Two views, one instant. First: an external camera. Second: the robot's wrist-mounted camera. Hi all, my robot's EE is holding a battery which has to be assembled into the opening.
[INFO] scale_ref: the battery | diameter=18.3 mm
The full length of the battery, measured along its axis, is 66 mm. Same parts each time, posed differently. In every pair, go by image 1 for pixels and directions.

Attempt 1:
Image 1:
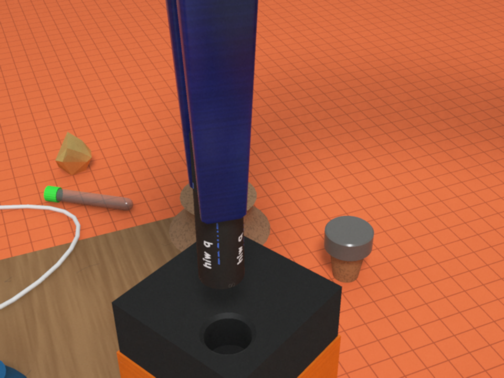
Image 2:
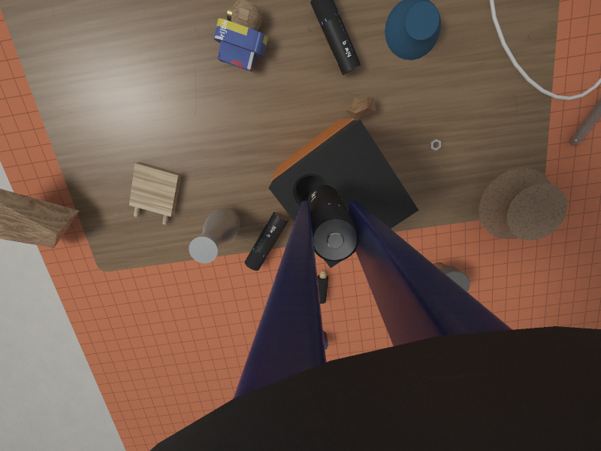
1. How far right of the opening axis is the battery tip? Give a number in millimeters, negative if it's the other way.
-1.6
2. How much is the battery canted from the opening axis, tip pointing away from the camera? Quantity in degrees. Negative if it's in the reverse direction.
0.0
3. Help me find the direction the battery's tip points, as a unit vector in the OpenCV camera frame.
[0.01, 0.82, 0.58]

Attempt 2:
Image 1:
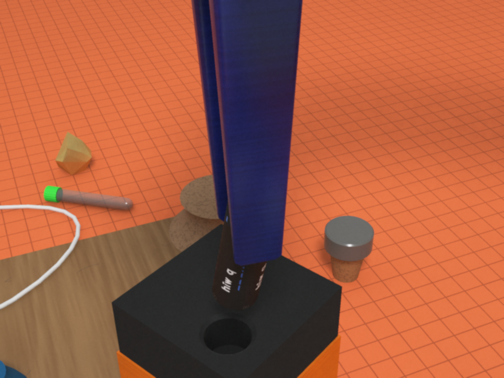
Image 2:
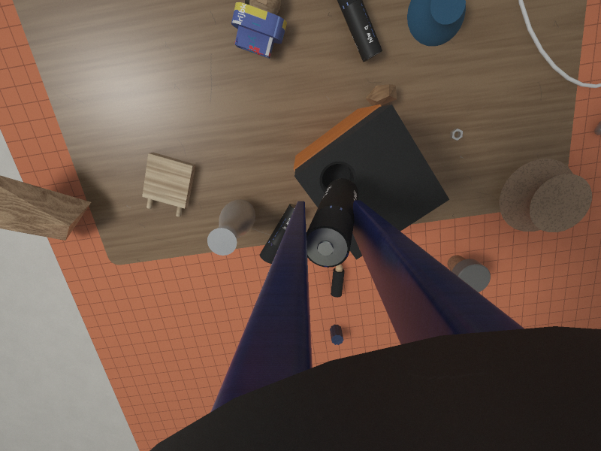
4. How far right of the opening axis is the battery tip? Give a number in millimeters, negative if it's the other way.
+3.5
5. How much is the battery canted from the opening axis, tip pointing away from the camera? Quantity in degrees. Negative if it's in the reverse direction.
+10.9
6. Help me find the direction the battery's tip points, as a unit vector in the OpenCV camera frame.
[-0.15, 0.69, 0.71]

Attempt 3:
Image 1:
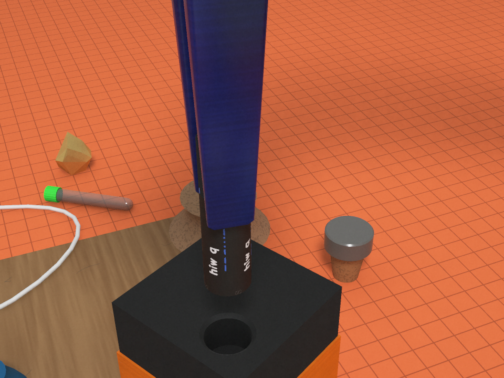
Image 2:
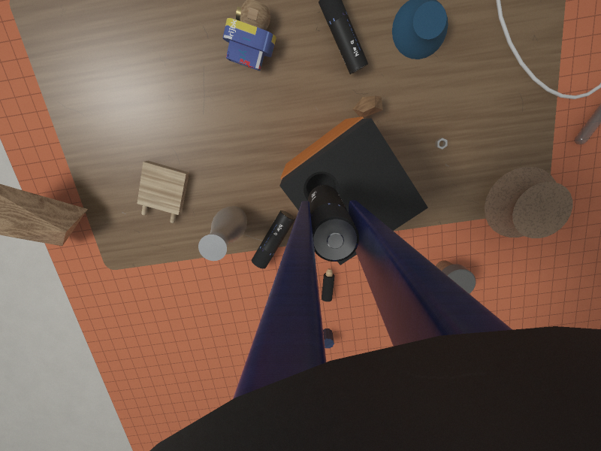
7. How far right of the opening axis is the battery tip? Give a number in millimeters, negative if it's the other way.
+0.8
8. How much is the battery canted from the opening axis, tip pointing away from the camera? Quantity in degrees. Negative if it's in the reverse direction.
0.0
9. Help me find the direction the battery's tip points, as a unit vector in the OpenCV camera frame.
[0.01, 0.82, 0.58]

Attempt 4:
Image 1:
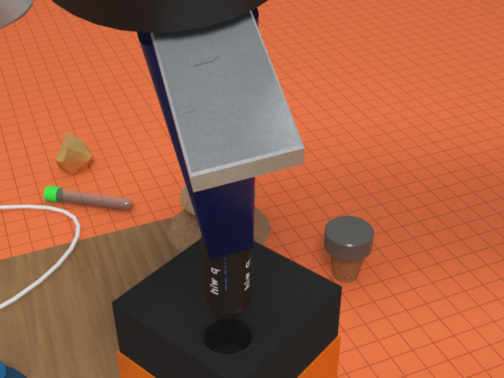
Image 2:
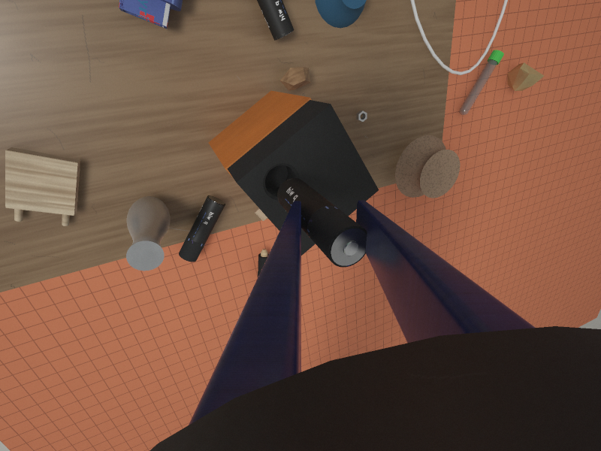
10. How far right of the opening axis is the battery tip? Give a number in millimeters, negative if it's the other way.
+0.8
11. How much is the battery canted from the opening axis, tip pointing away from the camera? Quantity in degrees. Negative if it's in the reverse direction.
0.0
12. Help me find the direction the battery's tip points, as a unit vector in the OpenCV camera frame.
[0.01, 0.82, 0.58]
